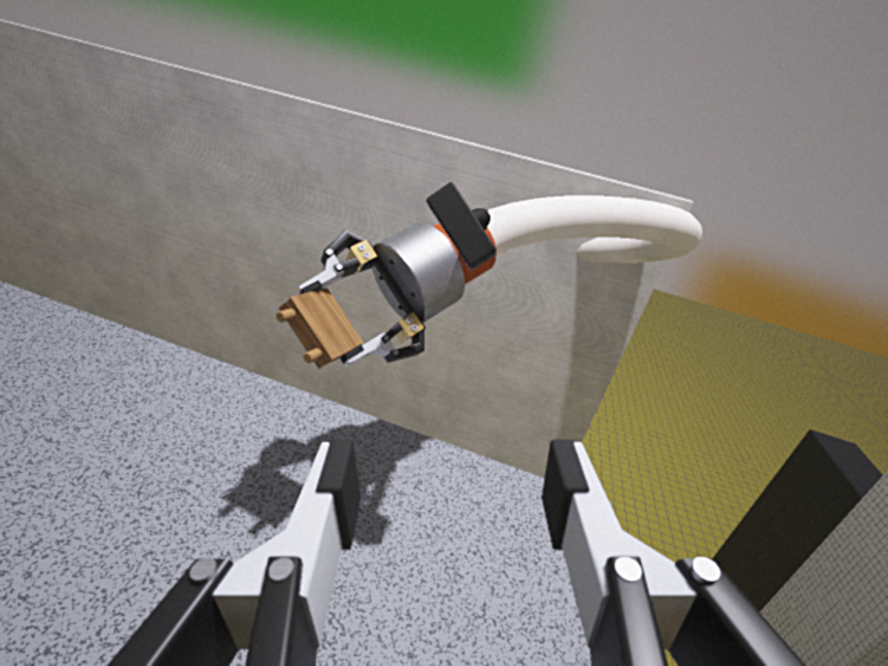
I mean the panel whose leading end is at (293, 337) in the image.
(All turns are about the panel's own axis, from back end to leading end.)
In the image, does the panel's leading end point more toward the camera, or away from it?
toward
